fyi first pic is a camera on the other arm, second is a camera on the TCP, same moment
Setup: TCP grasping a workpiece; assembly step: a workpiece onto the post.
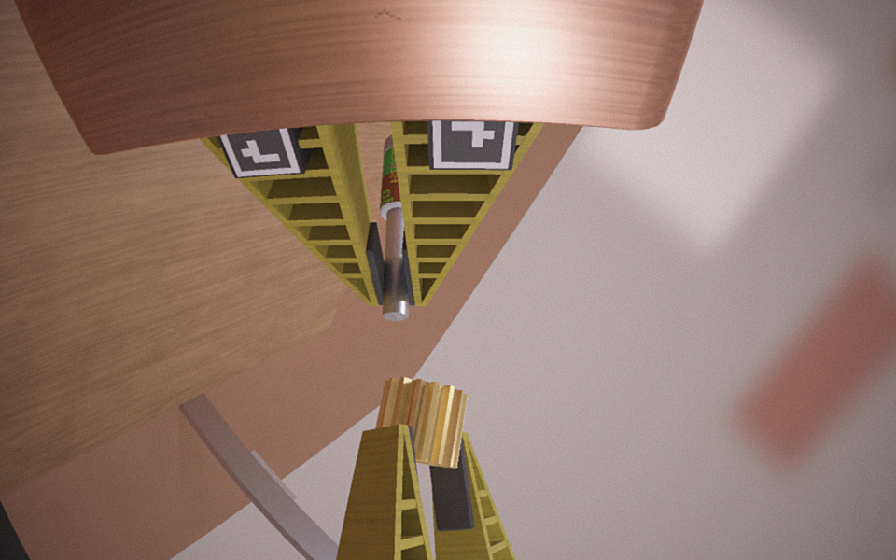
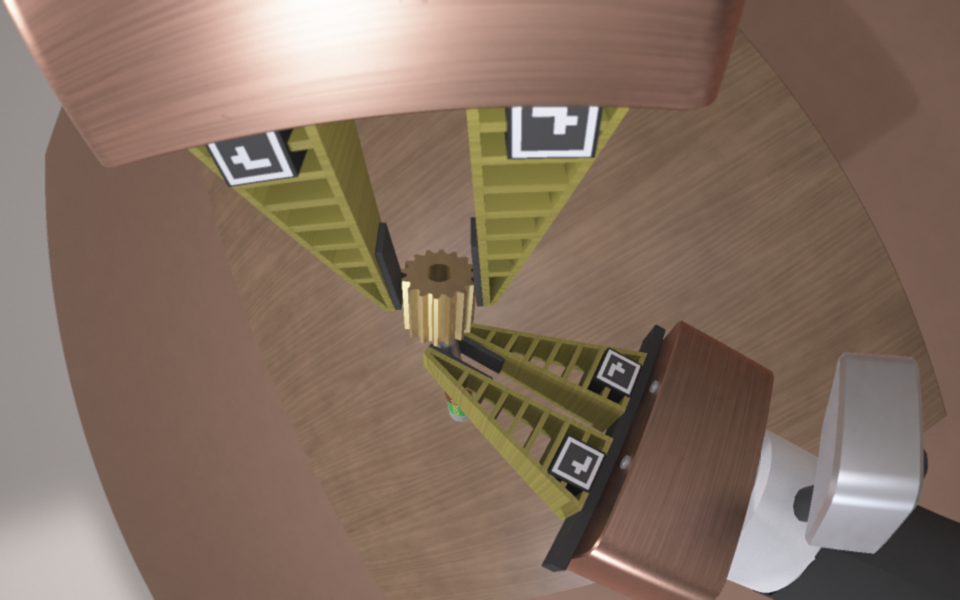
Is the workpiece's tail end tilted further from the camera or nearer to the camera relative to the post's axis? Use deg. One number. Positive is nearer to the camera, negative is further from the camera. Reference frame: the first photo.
+1
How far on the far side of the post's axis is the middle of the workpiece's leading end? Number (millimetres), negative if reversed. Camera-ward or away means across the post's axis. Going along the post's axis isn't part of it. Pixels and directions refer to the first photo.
-6.4
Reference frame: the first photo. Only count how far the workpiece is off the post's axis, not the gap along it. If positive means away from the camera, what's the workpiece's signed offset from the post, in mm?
-6.4 mm
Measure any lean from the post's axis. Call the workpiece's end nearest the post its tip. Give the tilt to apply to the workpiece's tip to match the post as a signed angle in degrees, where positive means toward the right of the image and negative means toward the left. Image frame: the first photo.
-11°
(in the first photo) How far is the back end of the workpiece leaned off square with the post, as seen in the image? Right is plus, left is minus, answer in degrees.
-11°
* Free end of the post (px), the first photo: (395,316)
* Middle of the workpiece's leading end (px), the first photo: (426,389)
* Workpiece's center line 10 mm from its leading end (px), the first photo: (420,423)
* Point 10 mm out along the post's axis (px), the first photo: (394,347)
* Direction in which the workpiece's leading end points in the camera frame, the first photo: [0.15, -0.88, 0.45]
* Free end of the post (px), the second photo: (447,333)
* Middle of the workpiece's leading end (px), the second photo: (438,319)
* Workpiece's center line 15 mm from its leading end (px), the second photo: (438,286)
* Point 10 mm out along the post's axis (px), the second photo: (444,318)
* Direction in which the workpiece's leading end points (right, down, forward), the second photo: [-0.07, 0.72, 0.69]
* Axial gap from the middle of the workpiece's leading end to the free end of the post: 24.5 mm
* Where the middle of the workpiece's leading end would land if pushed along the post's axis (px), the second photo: (446,357)
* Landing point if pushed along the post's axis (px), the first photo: (425,309)
